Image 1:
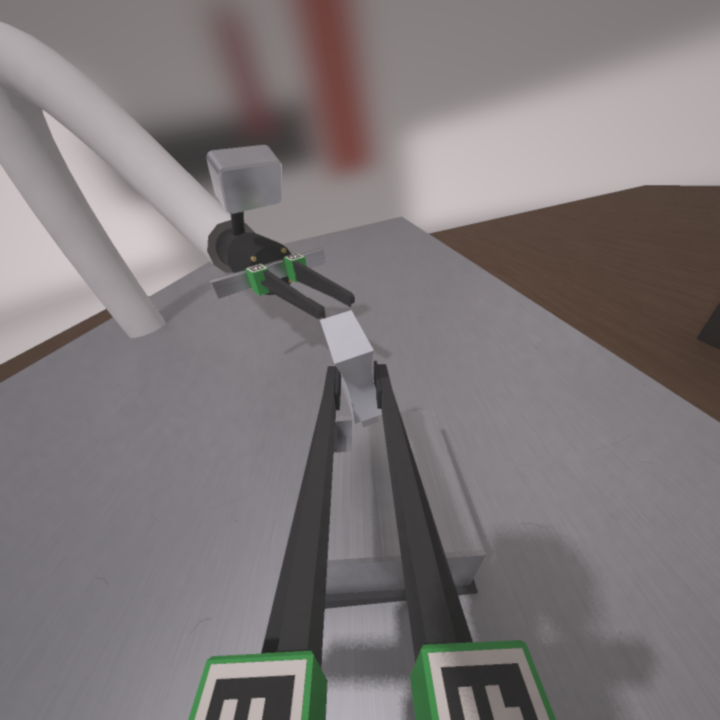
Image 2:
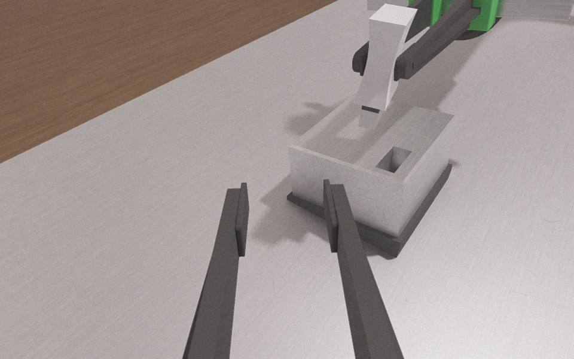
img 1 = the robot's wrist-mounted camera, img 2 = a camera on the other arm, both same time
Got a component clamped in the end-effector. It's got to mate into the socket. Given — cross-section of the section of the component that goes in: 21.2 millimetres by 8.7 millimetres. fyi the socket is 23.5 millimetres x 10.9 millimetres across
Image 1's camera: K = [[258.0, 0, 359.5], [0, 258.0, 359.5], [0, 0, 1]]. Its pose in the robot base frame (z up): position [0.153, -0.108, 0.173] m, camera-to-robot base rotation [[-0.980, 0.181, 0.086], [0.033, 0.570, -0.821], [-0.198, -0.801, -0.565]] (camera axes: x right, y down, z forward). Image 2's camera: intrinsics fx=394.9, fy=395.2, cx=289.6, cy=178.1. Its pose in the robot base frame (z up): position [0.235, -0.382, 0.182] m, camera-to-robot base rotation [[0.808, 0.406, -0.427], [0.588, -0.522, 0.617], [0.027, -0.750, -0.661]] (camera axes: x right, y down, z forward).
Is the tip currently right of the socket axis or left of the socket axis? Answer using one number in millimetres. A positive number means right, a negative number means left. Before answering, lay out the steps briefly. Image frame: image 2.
Tip at (370, 120), socket at (393, 159)
Gap along the axis ≈ 19.8 mm
Pushed straight in, it lands at (368, 151)
Its miss has a component of 25.5 px left
Scale that way ≈ 1.86 px/mm
Offset = 25.5 / 1.86 = 13.7 mm
Answer: -13.7
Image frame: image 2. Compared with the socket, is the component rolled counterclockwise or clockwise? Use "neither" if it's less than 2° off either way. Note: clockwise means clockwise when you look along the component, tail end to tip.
counterclockwise
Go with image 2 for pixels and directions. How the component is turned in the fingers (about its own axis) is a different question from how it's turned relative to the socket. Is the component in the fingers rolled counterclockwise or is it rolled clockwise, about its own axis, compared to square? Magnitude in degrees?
counterclockwise, 14°
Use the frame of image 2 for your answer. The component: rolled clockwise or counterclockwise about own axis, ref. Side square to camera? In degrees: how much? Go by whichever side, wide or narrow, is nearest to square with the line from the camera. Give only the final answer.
clockwise, 8°
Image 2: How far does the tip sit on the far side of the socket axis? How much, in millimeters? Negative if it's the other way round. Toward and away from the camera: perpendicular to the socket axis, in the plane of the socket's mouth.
6.1
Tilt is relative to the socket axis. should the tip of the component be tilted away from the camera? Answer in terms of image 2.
yes
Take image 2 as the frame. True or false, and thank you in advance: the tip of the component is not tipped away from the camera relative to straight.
True
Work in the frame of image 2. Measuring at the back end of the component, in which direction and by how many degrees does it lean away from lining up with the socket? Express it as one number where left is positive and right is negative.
-8°
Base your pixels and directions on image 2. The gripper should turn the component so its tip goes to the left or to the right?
So the tip goes to the right.
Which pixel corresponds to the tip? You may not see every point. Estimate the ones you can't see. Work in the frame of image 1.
(365, 410)
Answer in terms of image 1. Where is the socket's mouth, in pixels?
(342, 435)
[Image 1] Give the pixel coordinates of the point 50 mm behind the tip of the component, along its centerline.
(345, 340)
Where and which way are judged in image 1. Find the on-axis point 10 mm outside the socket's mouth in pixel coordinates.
(341, 424)
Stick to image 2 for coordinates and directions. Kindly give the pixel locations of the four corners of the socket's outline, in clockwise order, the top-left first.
(393, 146), (412, 151), (394, 173), (374, 166)
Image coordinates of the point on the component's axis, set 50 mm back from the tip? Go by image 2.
(392, 22)
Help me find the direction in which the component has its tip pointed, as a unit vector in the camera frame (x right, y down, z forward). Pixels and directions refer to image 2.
[-0.08, 0.80, 0.59]
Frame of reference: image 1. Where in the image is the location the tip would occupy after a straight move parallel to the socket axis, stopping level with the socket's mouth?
(367, 433)
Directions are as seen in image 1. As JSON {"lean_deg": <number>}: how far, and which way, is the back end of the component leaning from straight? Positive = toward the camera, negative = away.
{"lean_deg": 5}
